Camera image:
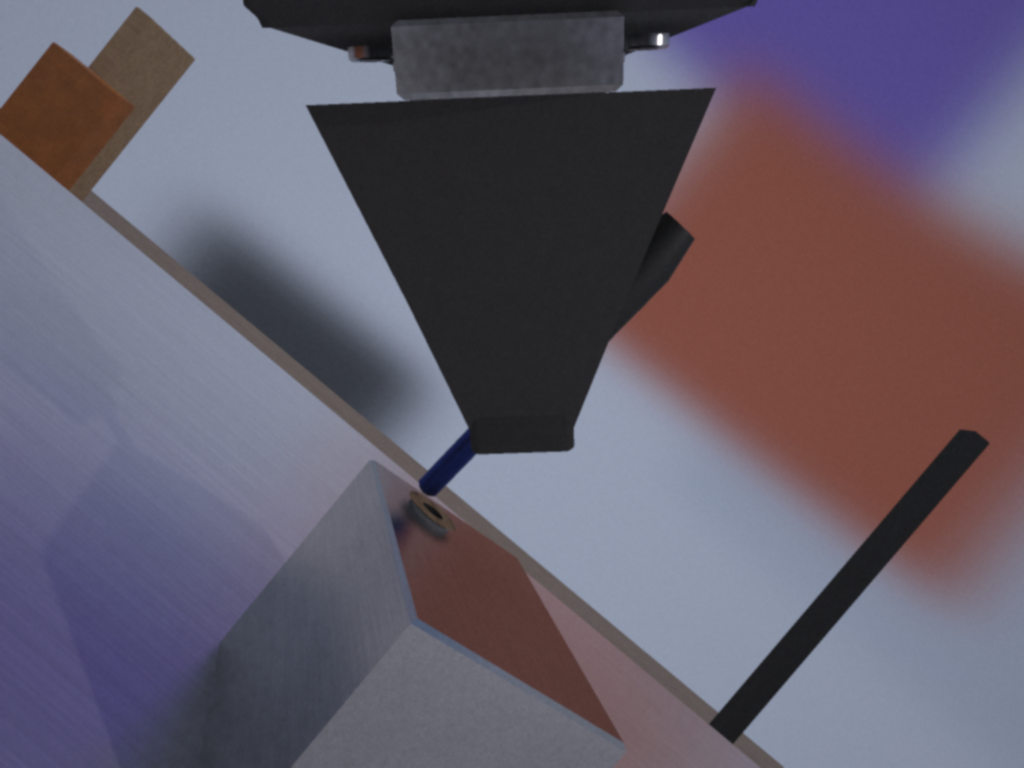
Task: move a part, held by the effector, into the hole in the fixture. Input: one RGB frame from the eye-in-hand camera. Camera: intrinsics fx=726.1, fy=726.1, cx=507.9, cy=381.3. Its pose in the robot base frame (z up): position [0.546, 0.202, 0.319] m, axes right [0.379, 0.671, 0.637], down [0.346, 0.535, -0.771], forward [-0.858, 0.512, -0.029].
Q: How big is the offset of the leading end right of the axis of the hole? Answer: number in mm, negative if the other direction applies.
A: -3.2

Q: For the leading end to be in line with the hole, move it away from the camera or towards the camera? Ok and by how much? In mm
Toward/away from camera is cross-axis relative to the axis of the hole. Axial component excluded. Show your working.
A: Leading end at [425, 489], hole at [432, 510]
Gap along the axis ≈ 1.8 mm
Pushed straight in, it lands at [418, 498]
Its miss has a component of 1.0 px away from the camera
Scale that way ≈ 1.37 px/mm
Offset = 1.0 / 1.37 = 0.7 mm
=> 0.7 mm towards

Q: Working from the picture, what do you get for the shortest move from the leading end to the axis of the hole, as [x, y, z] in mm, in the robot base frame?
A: [2.3, 2.4, 0.0]

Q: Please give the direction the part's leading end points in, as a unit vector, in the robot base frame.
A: [-0.24, 0.07, -0.97]

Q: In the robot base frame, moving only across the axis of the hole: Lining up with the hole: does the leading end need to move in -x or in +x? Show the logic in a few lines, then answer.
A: Move right ≈ 3.2 mm, along [0.53, 0.85, 0.00]
Move away from the camera ≈ -0.7 mm, along [-0.85, 0.53, 0.00]
x: 3.2 × 0.53 + -0.7 × -0.85 = 2.3 mm
=> +x

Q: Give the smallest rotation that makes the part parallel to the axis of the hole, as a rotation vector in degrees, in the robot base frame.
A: [-4, -14, 0]

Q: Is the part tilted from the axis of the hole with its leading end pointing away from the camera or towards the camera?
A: Away

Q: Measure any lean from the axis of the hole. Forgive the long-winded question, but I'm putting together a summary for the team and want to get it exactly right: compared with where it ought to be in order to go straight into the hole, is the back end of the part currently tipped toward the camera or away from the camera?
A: Toward

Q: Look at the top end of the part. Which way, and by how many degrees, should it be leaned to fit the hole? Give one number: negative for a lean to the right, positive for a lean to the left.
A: +4°

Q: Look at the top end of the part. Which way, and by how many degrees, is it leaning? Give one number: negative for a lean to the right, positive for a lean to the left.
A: -4°

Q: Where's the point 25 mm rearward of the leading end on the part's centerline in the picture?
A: [524, 387]

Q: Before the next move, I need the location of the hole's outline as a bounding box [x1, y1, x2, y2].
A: [422, 502, 442, 519]

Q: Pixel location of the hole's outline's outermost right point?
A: [442, 519]

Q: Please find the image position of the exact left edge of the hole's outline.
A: [422, 502]

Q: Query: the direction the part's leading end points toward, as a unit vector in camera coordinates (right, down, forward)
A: [-0.66, 0.70, 0.27]
